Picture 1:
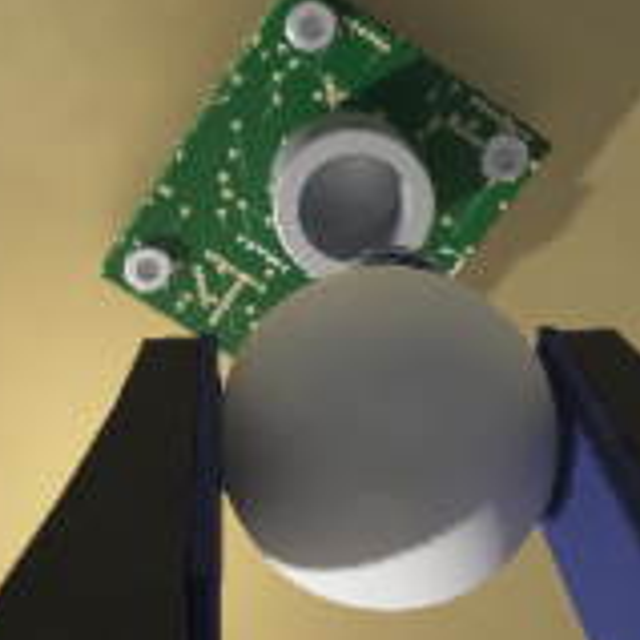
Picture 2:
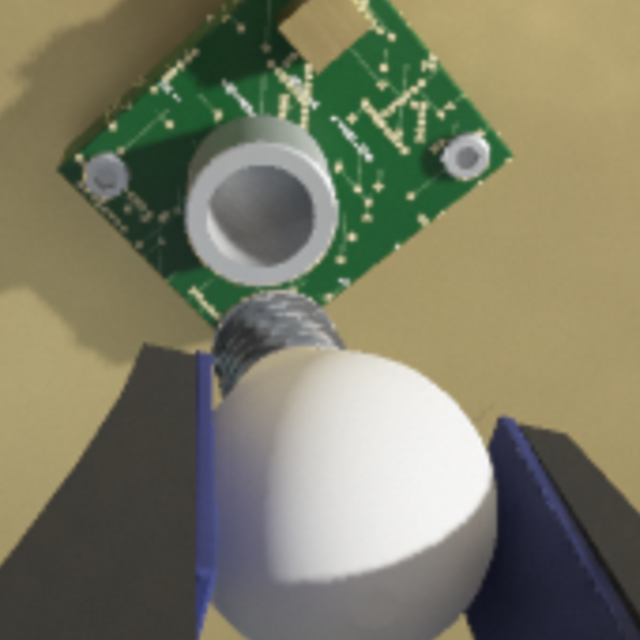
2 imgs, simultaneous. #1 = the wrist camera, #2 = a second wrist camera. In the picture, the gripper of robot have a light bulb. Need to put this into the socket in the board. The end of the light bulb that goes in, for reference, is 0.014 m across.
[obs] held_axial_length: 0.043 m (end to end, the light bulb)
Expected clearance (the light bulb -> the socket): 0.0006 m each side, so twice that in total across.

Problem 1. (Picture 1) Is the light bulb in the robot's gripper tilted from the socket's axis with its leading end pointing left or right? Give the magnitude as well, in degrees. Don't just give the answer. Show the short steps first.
Leading end at (392, 309)
30 mm back along its center line: (384, 433)
If it were straight, that would be at (440, 431)
The difference has a component of 55.0 px left
At about 12.74 px/mm, that's 55.0 / 12.74 = 4.3 mm
Its rear end leans asin(4.3 / 30) = 8° that way, so its leading end points right
Answer: right, 8°

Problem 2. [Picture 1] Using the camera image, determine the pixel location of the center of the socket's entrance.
(354, 208)

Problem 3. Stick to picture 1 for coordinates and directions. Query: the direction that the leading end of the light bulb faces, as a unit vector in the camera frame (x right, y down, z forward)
[0.13, -0.29, 0.95]

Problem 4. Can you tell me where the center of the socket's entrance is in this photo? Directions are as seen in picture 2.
(260, 217)

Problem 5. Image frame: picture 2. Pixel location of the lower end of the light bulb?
(272, 345)

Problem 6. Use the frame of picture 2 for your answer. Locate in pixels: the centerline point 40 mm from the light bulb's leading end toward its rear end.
(365, 580)

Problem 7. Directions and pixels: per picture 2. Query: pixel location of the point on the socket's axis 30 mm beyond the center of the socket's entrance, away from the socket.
(268, 302)

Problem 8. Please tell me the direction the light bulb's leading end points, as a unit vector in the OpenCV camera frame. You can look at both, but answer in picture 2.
[-0.13, -0.44, 0.89]

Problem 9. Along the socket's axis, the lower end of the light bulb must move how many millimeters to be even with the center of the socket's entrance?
41.8 mm

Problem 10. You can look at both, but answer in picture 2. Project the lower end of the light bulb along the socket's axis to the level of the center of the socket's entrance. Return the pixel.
(261, 216)

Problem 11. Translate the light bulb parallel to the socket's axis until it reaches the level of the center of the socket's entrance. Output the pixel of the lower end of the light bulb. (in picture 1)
(353, 210)

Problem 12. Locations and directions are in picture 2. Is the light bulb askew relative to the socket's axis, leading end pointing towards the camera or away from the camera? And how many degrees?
towards, 2°
